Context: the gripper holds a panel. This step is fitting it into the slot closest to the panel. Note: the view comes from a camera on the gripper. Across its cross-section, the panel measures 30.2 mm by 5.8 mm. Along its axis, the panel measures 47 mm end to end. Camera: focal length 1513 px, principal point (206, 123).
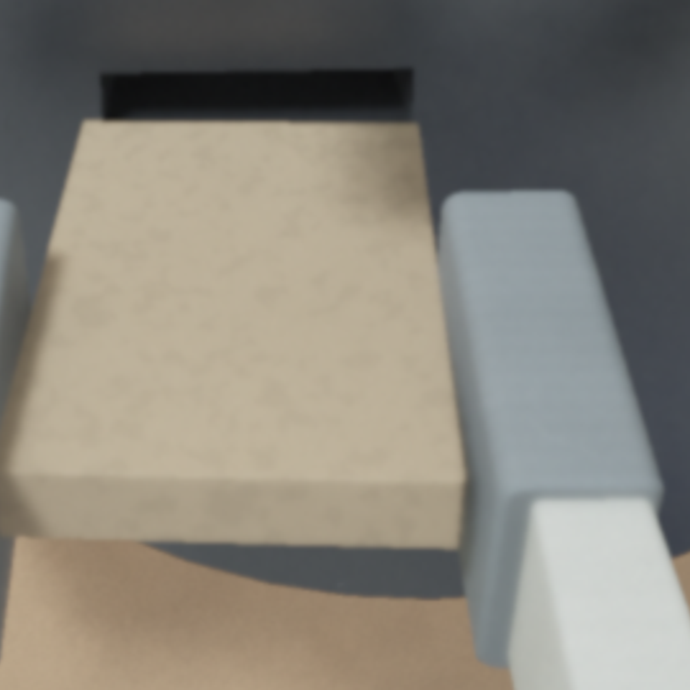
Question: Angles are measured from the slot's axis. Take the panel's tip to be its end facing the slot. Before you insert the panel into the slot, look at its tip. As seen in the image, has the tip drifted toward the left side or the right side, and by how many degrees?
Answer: The right side, 3 degrees

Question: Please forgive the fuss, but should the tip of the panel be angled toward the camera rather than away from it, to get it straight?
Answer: No

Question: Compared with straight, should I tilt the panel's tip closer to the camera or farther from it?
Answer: Farther from the camera.

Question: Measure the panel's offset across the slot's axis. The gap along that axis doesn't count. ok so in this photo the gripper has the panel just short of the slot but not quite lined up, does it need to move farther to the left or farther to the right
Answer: farther to the right

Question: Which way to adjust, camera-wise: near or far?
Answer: Near.
